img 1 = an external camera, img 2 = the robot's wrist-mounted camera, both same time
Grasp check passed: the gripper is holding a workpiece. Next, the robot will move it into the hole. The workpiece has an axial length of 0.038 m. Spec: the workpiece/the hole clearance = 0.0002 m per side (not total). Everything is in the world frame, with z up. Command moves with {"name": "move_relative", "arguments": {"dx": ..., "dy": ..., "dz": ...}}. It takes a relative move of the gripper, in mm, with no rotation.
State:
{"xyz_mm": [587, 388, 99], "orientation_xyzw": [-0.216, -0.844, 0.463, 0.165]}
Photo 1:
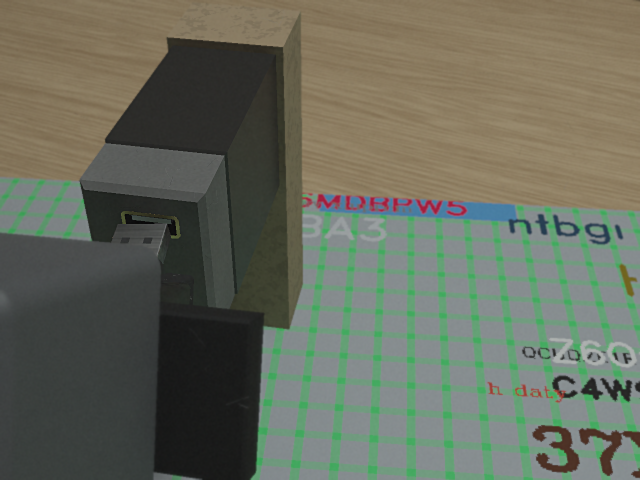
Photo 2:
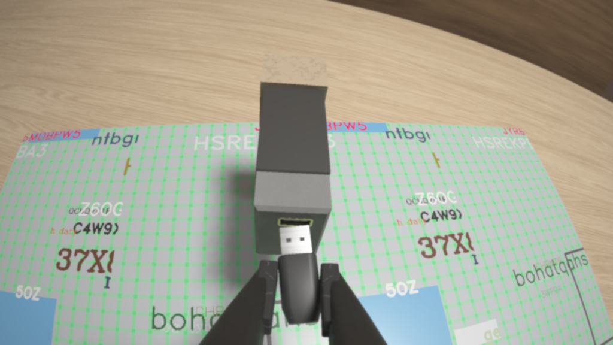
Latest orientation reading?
[-0.216, -0.844, 0.463, 0.165]
